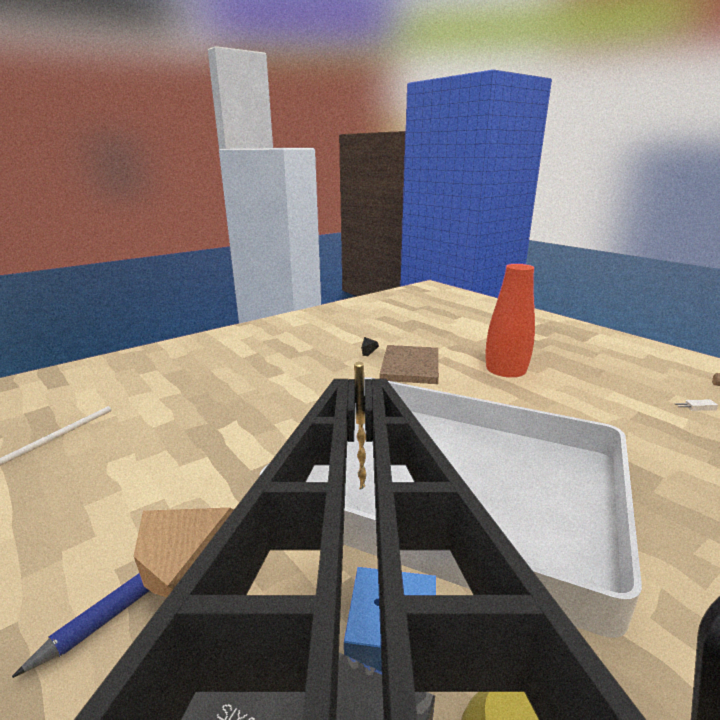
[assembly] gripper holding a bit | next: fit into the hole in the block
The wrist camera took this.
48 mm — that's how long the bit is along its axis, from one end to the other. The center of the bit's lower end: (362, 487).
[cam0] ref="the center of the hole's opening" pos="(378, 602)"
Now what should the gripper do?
Shift the bit 6.2 mm right and 6.4 mm to the near side. Then push it straight in.
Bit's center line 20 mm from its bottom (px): (361, 439)
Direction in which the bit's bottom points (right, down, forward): [0.02, 0.91, 0.41]
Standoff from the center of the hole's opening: 49.7 mm
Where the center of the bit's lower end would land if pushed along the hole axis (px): (362, 587)
